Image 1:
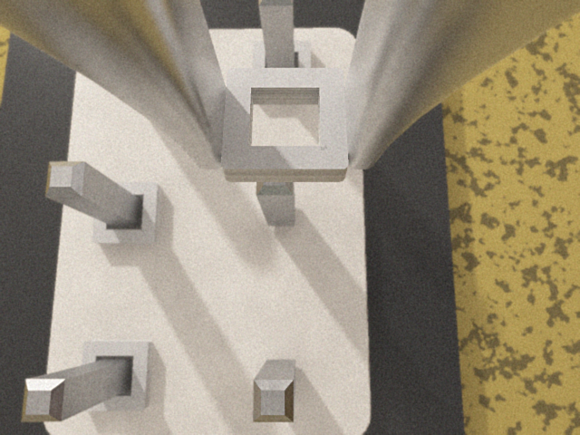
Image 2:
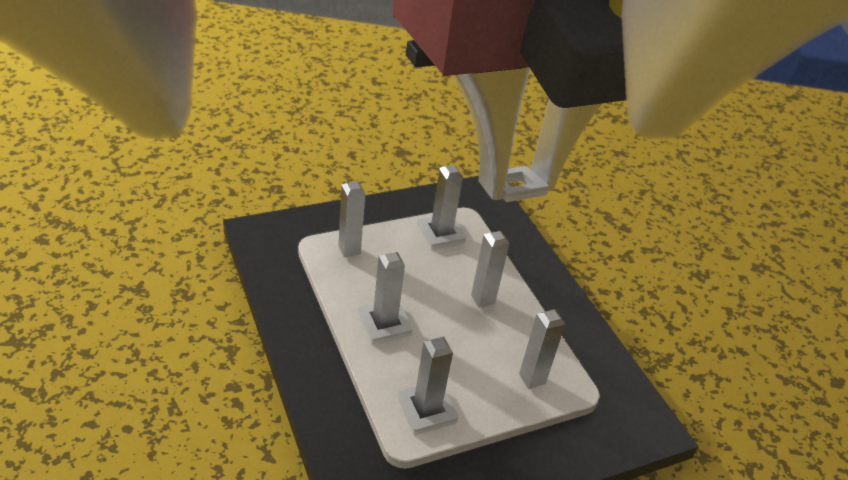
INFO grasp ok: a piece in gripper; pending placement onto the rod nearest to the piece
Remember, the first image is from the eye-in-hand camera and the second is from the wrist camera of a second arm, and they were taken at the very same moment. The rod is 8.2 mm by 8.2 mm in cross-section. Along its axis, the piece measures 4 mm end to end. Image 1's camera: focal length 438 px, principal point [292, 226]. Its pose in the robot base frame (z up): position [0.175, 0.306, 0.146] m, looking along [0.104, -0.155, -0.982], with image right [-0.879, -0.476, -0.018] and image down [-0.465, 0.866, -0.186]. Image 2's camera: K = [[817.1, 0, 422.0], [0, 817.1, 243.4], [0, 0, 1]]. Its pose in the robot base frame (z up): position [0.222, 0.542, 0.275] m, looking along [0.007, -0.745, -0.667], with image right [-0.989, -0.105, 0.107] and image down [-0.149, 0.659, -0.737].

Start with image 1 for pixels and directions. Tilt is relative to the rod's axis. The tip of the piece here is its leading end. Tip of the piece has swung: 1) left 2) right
1

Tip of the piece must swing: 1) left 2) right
2

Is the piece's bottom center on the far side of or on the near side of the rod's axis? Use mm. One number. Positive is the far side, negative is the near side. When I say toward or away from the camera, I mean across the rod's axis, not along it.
-1.0

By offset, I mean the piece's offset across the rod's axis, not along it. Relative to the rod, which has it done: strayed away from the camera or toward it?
toward

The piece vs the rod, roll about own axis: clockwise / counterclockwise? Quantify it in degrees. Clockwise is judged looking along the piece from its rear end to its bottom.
0 deg

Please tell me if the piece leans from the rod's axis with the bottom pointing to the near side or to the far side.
near side

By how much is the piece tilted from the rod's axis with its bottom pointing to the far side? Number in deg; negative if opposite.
-11
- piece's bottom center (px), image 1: [285, 131]
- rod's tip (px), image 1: [274, 175]
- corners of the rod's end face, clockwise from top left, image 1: [263, 164], [284, 164], [284, 185], [263, 185]
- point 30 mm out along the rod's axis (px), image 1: [262, 115]
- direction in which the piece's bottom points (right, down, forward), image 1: [0.00, 0.38, 0.93]
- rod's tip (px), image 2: [497, 235]
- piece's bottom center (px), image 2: [515, 188]
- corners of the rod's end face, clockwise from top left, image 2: [489, 233], [499, 231], [504, 238], [494, 240]
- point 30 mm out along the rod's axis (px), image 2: [510, 178]
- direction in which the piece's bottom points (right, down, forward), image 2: [-0.05, 0.85, 0.52]
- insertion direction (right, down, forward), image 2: [-0.11, 0.74, 0.67]
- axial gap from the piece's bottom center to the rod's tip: 24.9 mm
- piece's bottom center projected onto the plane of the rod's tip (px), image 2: [504, 235]
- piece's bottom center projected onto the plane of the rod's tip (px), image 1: [289, 177]

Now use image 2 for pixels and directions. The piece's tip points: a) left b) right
b

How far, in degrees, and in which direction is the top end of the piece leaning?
6° to the left

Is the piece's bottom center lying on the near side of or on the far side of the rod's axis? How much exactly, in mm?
far side, 1.5 mm

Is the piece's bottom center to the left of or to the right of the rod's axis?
right

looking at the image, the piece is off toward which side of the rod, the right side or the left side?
the right side
